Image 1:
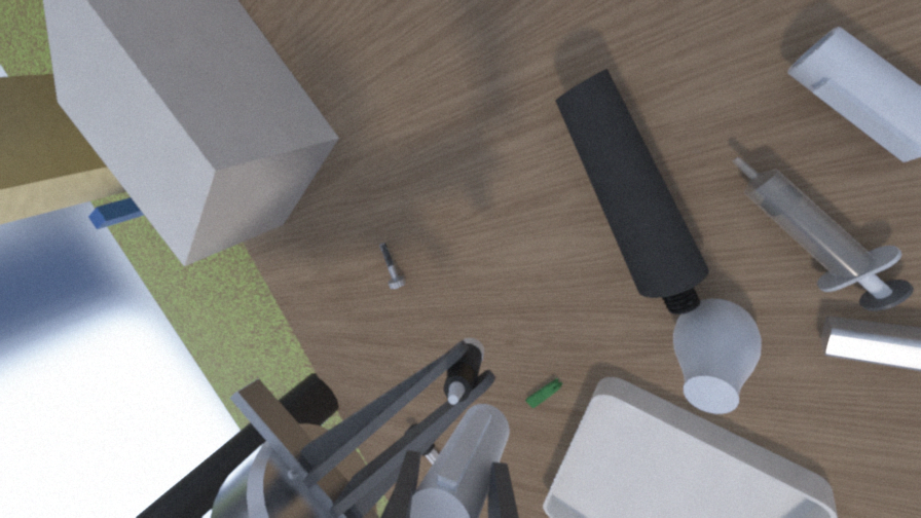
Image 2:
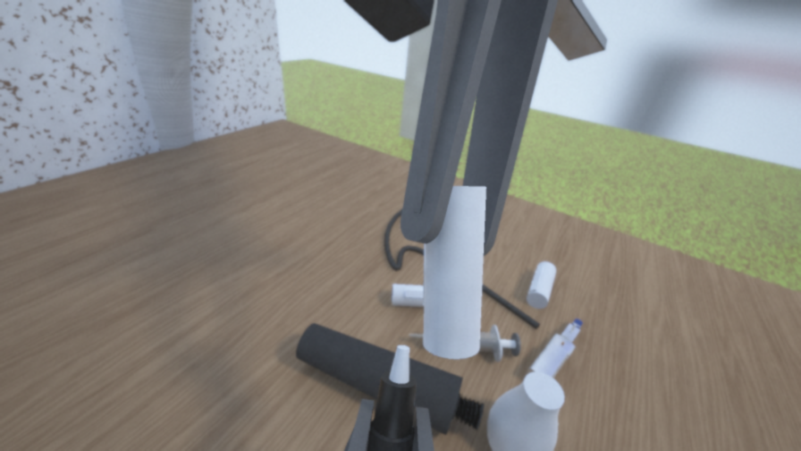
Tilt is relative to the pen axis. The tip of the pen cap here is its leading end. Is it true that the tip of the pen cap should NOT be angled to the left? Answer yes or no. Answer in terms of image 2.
no

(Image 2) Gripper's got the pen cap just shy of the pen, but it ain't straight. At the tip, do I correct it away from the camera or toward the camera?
Toward

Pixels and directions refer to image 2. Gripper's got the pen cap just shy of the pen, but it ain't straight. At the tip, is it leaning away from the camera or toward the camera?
Away

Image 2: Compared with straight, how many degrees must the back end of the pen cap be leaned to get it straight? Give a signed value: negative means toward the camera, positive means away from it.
+7°

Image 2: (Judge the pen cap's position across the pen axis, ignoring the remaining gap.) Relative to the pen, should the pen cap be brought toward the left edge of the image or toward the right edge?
It should be brought toward the left edge.

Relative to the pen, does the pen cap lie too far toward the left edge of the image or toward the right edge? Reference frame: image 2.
It lies too far toward the right edge.

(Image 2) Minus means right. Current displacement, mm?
-14.7 mm

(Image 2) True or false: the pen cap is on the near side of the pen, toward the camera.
False

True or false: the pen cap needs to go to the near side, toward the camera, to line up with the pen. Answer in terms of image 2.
True
